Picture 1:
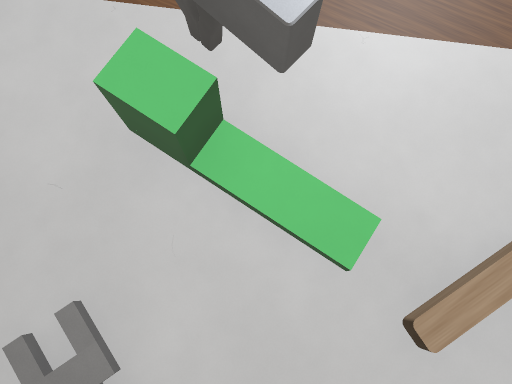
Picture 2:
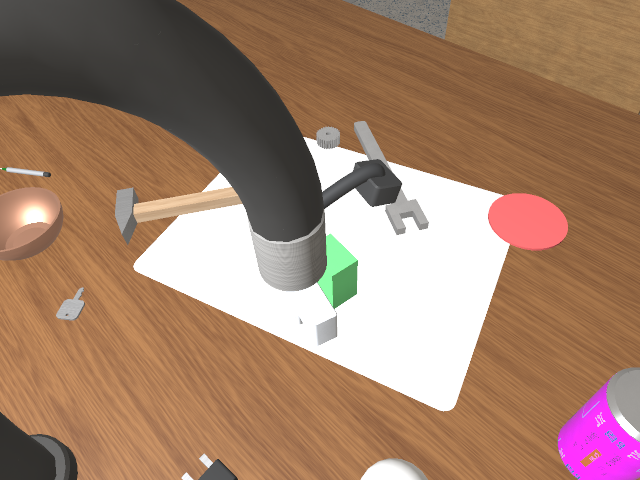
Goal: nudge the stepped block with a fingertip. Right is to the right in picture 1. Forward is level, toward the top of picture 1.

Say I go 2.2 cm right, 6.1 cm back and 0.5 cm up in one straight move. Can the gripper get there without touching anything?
No
